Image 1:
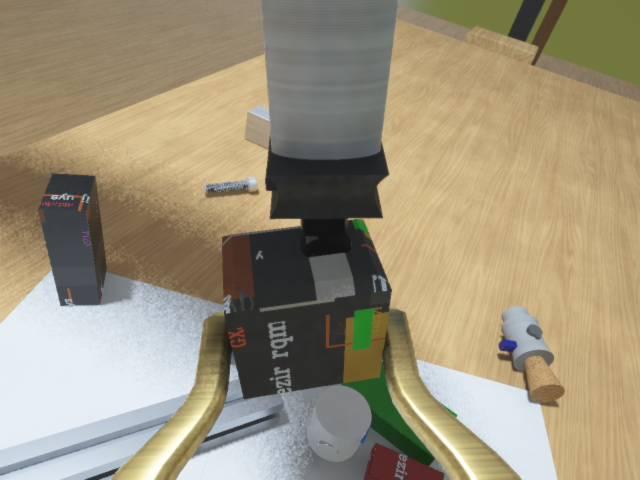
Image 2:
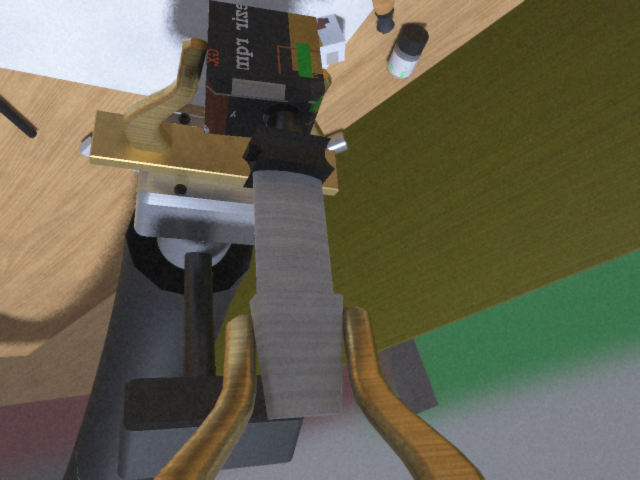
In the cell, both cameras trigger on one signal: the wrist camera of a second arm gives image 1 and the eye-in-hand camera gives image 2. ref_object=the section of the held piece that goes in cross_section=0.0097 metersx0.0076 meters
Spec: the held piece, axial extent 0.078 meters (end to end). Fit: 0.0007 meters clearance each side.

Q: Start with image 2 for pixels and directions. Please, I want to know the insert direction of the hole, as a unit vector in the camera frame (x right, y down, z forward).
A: [-0.08, -0.89, 0.45]
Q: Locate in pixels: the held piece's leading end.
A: (284, 121)
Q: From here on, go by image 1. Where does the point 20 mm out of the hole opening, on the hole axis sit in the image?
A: (325, 161)
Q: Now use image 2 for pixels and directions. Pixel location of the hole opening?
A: (282, 117)
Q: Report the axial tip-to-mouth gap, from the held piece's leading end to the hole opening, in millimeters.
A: 3.0
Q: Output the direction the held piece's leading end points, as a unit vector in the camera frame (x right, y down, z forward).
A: [-0.08, -0.91, 0.41]
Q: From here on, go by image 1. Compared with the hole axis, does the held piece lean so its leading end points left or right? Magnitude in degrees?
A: 1° left
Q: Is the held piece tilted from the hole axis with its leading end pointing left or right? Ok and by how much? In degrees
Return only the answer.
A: 1° left
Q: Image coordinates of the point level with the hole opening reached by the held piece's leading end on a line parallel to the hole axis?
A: (324, 238)
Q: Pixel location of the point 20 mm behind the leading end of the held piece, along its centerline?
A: (326, 144)
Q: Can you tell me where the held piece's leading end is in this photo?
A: (324, 227)
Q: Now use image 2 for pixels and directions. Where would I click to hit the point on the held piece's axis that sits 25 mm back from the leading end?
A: (289, 198)
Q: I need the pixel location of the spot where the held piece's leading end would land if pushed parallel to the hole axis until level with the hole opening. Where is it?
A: (283, 113)
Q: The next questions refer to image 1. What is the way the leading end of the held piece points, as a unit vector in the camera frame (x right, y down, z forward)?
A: [0.00, 0.72, 0.69]
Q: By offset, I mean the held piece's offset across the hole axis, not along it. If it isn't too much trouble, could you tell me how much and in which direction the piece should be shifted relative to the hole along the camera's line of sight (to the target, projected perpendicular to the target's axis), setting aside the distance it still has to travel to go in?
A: 1.7 mm toward the camera
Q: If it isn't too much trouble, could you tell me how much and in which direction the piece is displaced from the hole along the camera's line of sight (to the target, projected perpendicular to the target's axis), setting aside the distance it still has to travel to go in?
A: 1.7 mm away from the camera
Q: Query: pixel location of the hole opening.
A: (325, 243)
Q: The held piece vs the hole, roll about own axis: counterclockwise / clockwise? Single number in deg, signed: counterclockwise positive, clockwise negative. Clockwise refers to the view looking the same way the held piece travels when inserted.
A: -9
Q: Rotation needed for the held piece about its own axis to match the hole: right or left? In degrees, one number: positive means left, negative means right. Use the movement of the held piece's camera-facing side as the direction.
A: -9
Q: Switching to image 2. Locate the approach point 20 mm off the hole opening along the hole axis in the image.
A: (285, 174)
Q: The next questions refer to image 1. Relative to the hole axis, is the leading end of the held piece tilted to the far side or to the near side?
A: Far side
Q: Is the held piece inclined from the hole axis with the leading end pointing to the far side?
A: Yes
